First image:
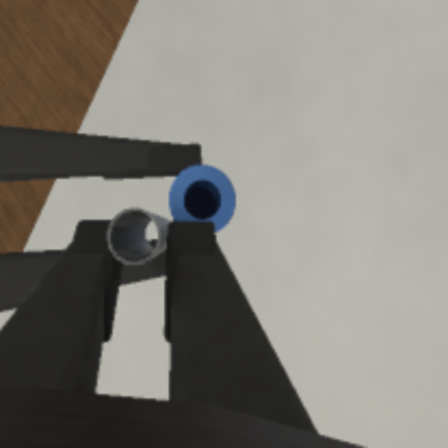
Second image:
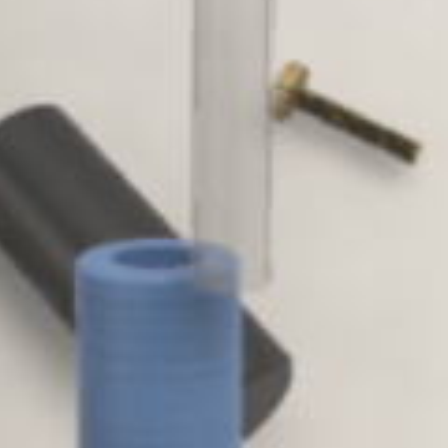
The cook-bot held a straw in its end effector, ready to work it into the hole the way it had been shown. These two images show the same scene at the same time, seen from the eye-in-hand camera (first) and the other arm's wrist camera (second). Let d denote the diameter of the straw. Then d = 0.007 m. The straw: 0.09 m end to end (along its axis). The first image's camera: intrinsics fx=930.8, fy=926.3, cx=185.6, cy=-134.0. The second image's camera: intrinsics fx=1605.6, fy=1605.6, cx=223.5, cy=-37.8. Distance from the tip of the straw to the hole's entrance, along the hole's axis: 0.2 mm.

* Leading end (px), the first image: (159, 233)
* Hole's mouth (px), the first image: (202, 199)
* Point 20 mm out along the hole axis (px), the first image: (204, 195)
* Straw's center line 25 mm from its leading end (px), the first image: (154, 234)
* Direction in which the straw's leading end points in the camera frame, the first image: [0.01, 0.37, 0.93]
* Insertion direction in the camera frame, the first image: [0.00, 0.38, 0.93]
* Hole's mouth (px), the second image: (158, 257)
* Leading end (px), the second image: (230, 282)
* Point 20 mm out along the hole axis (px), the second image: (156, 38)
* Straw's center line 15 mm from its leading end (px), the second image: (232, 108)
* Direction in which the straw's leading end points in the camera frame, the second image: [-0.01, 1.00, 0.08]
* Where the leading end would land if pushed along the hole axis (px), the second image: (230, 285)
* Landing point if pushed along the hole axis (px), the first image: (159, 233)
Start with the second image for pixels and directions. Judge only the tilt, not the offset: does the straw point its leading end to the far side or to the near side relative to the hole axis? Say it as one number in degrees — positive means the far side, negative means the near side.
0.8
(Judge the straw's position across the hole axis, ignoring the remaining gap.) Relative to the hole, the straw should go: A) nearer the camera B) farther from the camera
B
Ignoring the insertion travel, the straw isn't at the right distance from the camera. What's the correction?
Move it farther from the camera.
